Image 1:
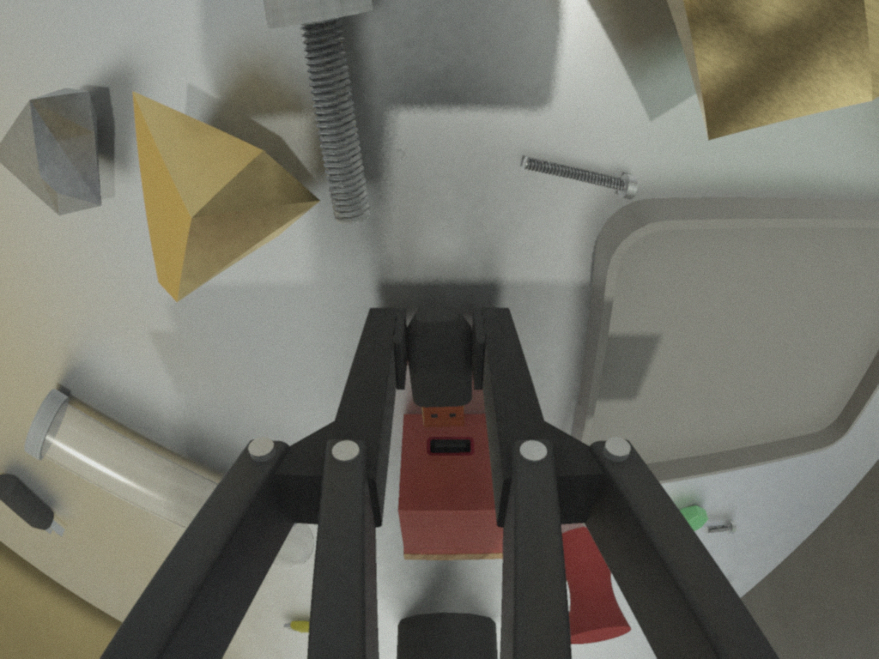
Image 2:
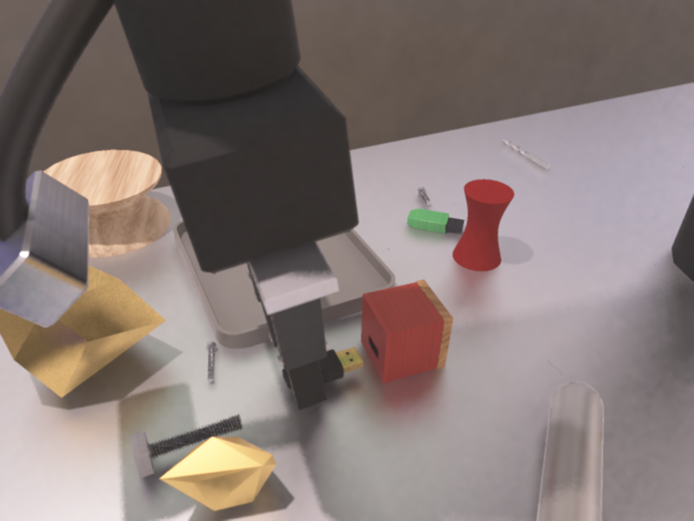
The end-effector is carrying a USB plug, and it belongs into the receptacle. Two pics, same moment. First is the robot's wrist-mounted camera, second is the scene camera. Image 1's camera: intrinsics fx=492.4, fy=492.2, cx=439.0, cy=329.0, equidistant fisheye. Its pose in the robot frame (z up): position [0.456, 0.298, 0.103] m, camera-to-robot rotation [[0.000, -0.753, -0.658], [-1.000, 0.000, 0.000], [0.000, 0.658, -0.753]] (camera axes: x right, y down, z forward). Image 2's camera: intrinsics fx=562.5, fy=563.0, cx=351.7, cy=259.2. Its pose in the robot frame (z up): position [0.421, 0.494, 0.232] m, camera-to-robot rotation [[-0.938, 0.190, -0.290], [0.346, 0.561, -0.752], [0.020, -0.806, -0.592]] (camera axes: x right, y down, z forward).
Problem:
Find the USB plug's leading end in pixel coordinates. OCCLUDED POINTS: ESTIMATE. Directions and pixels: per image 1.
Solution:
(444, 421)

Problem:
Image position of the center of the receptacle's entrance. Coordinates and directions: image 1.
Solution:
(450, 446)

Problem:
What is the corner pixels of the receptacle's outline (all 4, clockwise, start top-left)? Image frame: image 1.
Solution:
(430, 439), (470, 439), (471, 452), (429, 452)

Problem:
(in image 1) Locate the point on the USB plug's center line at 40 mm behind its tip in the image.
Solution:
(437, 319)

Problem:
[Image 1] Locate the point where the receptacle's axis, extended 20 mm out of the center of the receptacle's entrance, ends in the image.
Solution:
(451, 405)

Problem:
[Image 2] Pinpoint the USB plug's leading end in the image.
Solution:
(359, 356)

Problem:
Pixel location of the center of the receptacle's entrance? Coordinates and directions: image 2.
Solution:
(373, 346)

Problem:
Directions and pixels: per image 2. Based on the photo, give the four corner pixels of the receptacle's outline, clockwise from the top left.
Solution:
(369, 335), (378, 351), (377, 358), (369, 342)

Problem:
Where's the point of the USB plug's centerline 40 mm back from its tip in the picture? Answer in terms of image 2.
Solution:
(288, 378)

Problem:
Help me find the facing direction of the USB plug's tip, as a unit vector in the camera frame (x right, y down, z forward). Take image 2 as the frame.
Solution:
[0.92, -0.22, 0.32]

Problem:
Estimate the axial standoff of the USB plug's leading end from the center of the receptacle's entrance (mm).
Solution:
9 mm

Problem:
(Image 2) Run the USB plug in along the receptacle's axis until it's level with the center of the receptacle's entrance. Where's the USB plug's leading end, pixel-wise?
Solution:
(374, 352)

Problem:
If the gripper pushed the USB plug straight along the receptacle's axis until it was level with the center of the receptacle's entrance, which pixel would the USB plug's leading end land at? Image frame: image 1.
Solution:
(443, 439)

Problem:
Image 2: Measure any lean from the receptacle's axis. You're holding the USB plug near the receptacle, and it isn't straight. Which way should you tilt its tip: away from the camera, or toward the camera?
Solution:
toward

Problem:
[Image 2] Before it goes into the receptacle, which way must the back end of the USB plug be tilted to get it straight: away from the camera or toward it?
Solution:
The back end must be tilted 2° away from the camera.

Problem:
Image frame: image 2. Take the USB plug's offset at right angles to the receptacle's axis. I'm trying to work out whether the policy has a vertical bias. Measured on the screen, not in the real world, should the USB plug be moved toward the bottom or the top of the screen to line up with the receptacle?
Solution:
Top

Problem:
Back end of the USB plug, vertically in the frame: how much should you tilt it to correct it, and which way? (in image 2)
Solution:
2°, up

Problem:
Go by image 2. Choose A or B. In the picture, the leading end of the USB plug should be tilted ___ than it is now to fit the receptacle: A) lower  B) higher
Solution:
A
